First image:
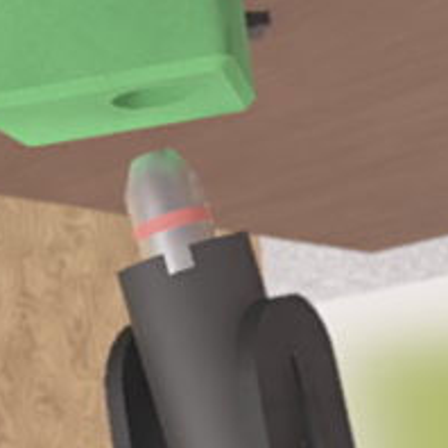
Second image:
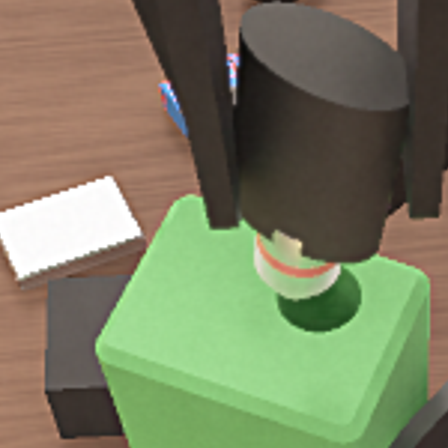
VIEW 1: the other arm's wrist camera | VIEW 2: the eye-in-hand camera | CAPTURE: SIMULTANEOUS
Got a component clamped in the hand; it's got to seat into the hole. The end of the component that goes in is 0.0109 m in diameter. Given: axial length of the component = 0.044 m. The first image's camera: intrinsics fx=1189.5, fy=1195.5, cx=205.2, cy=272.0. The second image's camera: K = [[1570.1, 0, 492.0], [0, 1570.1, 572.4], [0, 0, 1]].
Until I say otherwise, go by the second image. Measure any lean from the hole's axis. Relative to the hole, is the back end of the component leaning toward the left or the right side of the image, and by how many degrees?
Toward the right side, 8.6 degrees
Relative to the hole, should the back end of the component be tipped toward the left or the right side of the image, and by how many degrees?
Toward the left side, 8.6 degrees
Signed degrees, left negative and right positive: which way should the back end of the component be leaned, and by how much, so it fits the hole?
-8.6°
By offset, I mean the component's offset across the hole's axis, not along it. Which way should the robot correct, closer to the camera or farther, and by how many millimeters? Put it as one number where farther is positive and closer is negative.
+2 mm
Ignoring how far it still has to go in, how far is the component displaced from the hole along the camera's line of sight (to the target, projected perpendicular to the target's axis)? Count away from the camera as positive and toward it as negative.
-2 mm
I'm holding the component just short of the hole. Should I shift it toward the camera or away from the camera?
I should shift it away from the camera.
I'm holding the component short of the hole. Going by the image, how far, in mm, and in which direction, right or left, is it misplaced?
3 mm, left
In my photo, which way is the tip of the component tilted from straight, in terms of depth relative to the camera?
Away from the camera
